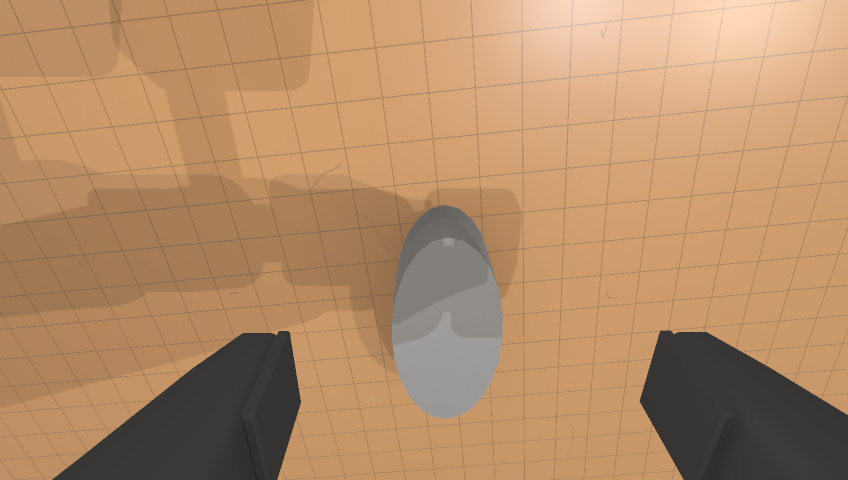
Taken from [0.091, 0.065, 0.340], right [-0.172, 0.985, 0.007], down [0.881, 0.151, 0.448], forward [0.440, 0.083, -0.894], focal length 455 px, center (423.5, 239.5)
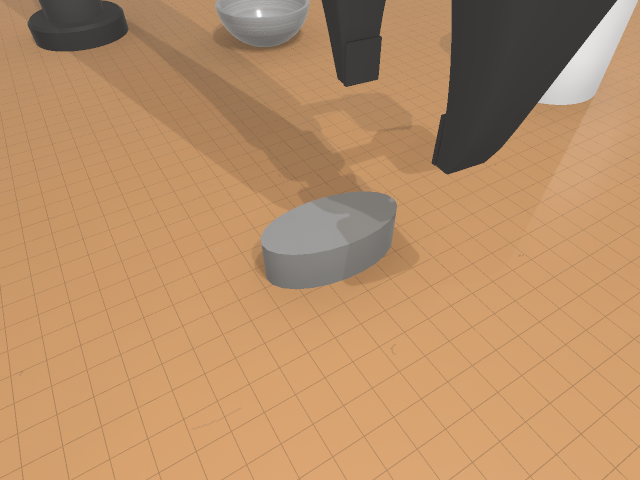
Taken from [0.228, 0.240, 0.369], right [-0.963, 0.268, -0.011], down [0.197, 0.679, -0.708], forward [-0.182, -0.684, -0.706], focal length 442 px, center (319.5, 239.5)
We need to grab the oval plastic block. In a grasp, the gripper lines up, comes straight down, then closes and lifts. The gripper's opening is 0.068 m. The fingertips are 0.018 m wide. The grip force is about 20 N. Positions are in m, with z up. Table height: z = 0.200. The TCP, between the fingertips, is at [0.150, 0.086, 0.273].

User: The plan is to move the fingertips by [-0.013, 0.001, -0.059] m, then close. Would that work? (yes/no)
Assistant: no

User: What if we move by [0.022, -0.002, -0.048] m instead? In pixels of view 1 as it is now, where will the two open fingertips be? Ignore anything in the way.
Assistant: [324, 311] and [545, 311]

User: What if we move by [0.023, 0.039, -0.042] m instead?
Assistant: [456, 346] and [679, 345]
